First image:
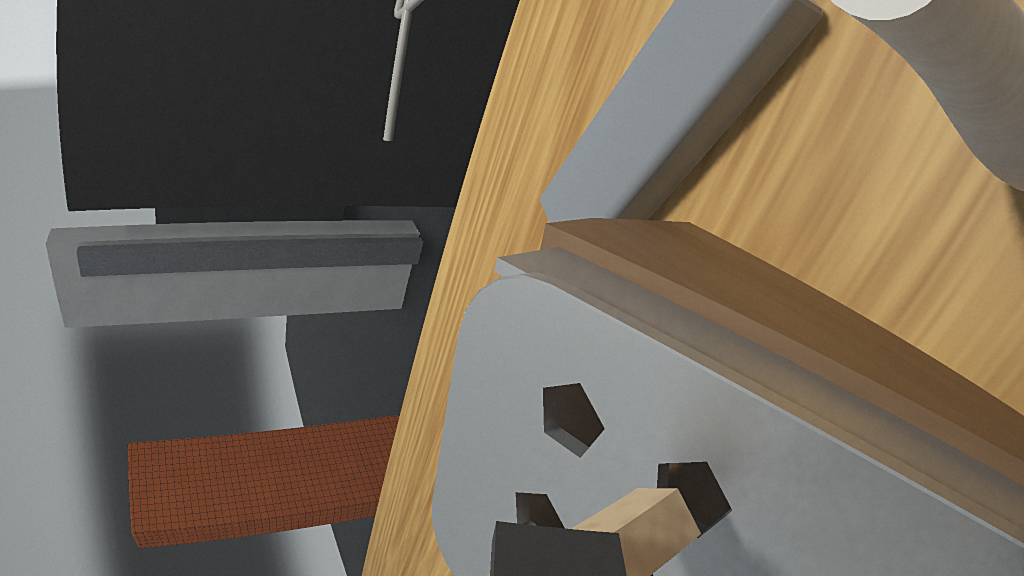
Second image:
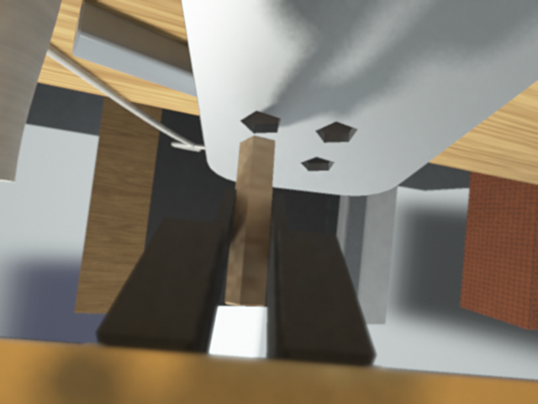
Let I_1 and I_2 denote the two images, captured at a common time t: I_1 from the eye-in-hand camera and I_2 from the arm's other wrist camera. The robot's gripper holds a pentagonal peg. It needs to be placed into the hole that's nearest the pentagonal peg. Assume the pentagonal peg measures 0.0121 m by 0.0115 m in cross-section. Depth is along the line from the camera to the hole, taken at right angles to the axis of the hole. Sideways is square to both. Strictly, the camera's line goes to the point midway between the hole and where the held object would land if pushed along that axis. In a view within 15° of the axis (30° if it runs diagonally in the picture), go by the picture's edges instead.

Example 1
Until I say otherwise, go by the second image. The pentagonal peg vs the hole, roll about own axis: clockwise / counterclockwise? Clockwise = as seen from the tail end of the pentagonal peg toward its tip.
counterclockwise
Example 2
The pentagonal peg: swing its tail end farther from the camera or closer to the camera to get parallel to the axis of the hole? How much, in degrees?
closer, 5 degrees
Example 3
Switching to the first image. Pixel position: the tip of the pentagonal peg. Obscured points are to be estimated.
(666, 518)
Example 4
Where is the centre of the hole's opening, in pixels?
(689, 497)
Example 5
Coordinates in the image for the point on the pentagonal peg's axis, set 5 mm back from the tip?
(646, 533)
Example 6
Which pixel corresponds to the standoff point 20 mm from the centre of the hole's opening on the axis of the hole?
(617, 562)
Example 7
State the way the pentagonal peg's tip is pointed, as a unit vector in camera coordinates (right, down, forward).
[0.76, -0.15, 0.64]
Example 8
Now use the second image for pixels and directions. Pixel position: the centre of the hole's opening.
(261, 123)
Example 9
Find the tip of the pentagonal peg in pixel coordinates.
(259, 142)
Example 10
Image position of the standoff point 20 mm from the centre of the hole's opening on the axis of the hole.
(256, 177)
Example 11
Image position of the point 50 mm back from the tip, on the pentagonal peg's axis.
(246, 301)
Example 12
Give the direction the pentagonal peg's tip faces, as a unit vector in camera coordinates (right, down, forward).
[0.06, -0.97, 0.24]
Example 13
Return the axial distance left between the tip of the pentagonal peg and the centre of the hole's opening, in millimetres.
7.4 mm
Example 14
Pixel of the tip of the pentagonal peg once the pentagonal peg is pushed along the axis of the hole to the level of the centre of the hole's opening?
(261, 123)
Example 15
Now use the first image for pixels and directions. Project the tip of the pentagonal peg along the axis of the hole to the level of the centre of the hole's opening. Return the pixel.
(690, 496)
